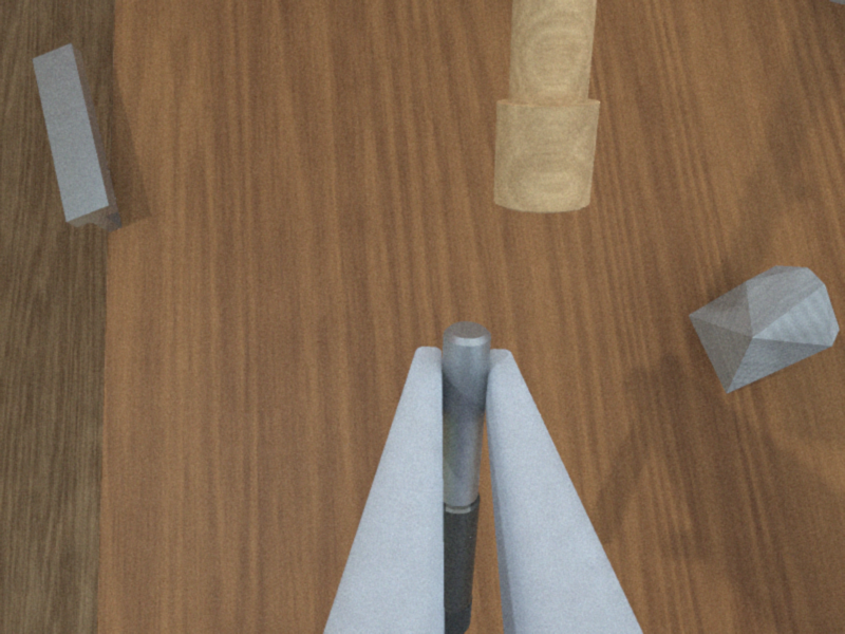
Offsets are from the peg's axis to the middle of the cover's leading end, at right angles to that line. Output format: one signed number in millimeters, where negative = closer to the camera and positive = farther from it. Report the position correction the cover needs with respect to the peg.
0.8
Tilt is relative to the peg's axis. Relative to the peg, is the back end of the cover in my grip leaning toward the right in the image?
No
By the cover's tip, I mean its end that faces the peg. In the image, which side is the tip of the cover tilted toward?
Right
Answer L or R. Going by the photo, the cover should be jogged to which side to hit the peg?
L
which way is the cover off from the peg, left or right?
right
